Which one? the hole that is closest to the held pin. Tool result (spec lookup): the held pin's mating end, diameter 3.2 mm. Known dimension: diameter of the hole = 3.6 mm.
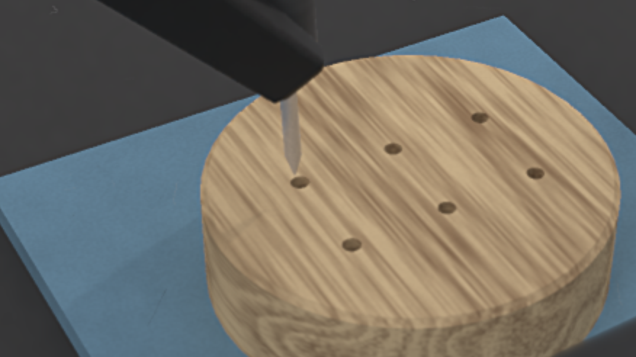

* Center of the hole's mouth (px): x=300, y=182
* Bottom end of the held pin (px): x=294, y=174
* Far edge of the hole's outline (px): x=299, y=176
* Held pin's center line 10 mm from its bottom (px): x=291, y=132
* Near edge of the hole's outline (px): x=300, y=188
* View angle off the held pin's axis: 51°
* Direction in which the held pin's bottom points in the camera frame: [-0.05, 0.82, 0.57]
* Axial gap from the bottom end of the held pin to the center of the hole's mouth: 3.7 mm
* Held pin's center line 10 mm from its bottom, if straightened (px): x=293, y=133
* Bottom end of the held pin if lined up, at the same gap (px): x=299, y=167
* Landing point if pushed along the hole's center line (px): x=295, y=189
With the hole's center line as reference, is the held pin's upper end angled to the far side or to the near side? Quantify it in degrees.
1° to the far side
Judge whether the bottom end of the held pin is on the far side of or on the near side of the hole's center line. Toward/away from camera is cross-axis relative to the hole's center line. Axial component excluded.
Near side
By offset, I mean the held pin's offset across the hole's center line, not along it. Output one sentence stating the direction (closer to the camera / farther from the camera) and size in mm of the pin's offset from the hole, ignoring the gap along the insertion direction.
The pin is 1.9 mm closer to the camera.
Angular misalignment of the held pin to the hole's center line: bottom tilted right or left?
Right
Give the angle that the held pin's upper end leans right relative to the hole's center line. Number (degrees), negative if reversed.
-2
